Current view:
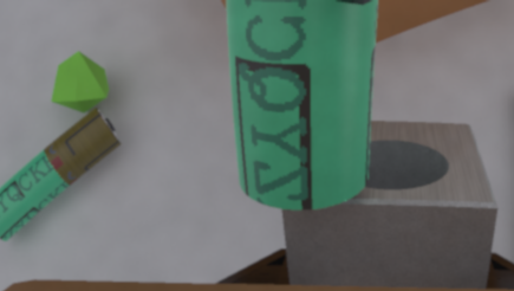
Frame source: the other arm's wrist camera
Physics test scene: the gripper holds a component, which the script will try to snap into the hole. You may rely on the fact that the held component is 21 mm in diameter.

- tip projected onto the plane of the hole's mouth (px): (304, 190)
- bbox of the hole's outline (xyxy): [330, 140, 449, 189]

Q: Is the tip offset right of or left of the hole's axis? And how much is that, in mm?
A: left, 14.8 mm

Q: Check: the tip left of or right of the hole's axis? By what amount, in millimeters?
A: left, 14.8 mm
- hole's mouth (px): (389, 162)
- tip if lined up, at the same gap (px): (390, 150)

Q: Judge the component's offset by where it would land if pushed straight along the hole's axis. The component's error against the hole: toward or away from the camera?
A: Toward

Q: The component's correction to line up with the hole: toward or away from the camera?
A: Away
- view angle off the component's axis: 61°
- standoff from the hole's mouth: 2.4 mm
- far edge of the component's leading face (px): (307, 148)

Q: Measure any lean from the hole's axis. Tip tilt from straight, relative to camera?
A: 3° away from the camera.
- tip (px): (303, 176)

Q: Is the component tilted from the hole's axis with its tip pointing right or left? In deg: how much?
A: left, 2°

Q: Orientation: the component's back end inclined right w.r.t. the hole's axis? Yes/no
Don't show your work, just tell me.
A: yes
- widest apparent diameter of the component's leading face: 128 px
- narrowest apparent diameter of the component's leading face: 64 px
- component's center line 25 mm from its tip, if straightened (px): (296, 23)
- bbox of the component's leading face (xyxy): [239, 148, 367, 212]
